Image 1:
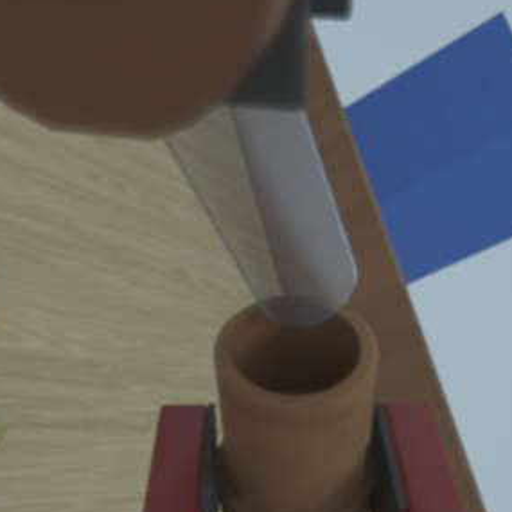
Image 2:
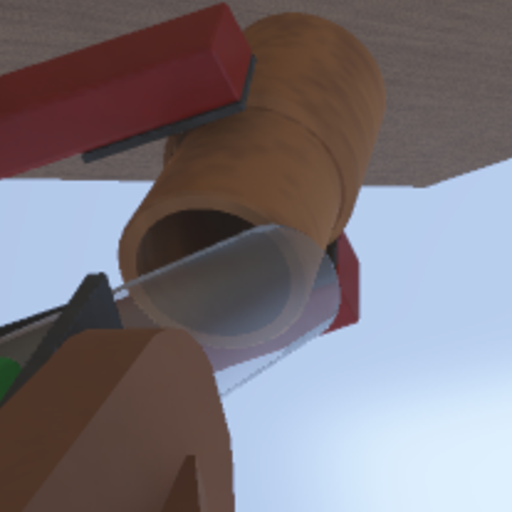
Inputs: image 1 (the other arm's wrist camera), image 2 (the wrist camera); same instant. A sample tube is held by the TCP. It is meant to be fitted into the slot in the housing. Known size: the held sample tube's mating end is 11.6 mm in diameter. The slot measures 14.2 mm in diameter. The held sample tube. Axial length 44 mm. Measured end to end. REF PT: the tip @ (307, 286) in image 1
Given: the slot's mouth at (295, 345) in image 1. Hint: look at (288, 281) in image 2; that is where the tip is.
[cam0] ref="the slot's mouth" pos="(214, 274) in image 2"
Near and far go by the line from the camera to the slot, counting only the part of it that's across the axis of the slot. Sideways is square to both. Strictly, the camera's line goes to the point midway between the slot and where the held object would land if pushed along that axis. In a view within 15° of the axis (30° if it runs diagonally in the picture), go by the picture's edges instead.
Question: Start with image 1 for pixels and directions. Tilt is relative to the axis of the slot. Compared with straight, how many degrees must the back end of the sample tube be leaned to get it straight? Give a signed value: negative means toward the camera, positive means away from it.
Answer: +14°
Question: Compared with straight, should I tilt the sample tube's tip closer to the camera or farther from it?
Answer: Closer to the camera.
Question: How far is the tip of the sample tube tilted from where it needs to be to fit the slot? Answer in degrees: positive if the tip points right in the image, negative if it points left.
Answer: +16°
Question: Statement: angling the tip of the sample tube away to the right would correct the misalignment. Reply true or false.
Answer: false
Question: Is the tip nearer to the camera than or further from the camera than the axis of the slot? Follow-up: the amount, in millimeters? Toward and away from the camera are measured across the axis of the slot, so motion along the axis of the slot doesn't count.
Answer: 7.3 mm further
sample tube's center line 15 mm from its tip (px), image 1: (266, 196)
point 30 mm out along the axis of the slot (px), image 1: (297, 63)
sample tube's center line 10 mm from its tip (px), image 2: (229, 313)
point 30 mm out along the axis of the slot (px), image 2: (117, 471)
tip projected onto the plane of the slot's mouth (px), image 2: (292, 269)
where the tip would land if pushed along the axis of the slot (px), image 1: (307, 301)
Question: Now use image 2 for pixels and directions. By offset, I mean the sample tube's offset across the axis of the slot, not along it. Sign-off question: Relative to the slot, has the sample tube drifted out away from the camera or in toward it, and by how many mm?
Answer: In toward the camera, 3.9 mm
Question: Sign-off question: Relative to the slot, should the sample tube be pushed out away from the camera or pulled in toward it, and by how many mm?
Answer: Out away from the camera, 3.9 mm
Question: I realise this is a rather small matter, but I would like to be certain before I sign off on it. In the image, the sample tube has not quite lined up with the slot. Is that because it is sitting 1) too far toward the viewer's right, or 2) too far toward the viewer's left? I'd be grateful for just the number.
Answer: 1
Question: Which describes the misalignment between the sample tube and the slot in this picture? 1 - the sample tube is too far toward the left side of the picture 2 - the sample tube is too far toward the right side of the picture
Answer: 2
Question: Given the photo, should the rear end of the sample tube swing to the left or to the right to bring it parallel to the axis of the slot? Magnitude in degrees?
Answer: 21° right
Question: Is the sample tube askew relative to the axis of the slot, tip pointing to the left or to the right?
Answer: right
